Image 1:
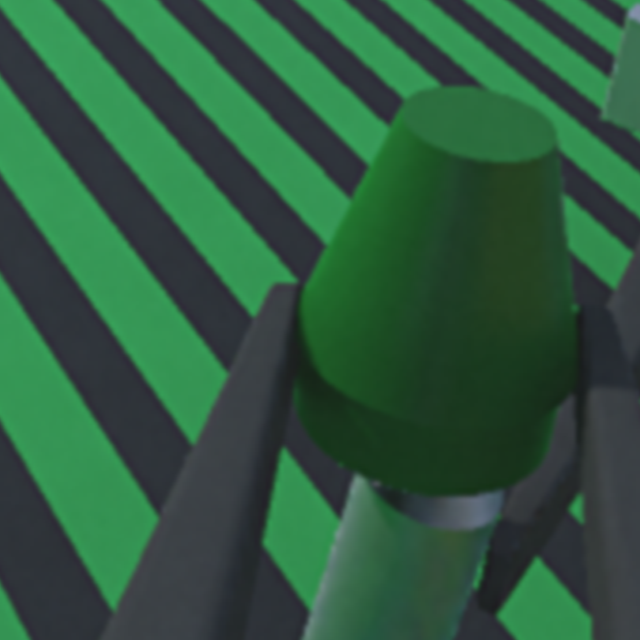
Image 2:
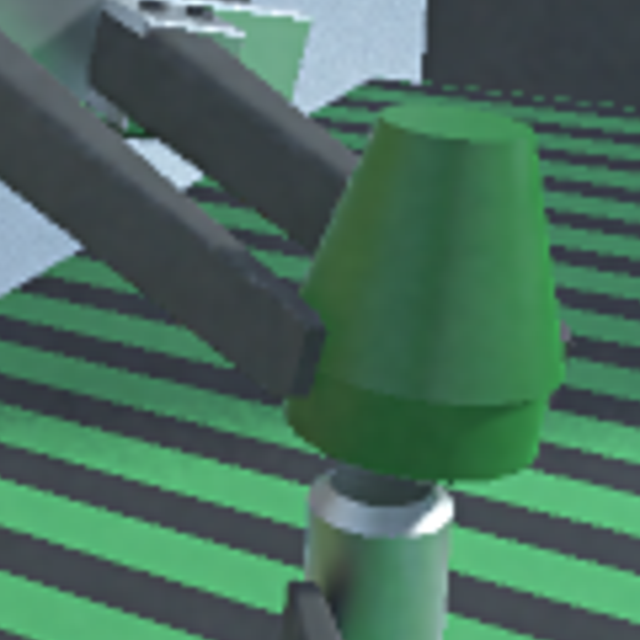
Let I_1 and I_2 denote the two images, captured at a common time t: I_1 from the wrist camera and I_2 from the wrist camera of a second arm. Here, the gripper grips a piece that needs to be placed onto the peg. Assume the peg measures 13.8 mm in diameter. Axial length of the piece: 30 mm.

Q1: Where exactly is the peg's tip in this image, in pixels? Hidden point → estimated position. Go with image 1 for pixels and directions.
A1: [438, 460]
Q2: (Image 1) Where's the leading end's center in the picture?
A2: [422, 412]
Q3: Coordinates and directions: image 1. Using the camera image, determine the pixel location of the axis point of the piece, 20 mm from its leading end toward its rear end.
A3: [459, 225]
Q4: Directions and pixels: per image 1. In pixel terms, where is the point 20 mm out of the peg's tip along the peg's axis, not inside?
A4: [499, 282]
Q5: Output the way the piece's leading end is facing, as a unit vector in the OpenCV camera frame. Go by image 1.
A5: [-0.14, 0.91, 0.38]
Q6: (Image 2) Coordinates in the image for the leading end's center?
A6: [407, 429]
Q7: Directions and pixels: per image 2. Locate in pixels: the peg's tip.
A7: [380, 482]
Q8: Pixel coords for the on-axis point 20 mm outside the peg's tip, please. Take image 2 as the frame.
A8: [390, 289]
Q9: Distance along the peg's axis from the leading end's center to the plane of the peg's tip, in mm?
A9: 4.9 mm
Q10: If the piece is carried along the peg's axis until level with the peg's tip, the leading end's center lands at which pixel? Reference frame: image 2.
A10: [405, 474]
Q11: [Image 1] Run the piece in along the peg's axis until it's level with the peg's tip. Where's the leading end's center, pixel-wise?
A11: [407, 455]
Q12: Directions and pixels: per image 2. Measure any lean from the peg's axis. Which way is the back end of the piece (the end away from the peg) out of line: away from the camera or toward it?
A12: Away from the camera
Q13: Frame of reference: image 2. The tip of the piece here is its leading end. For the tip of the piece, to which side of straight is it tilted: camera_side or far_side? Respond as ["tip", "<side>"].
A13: ["tip", "camera_side"]
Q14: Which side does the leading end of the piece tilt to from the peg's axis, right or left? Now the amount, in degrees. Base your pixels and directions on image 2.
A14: 5° left
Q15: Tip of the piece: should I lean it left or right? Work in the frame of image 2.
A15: Right.
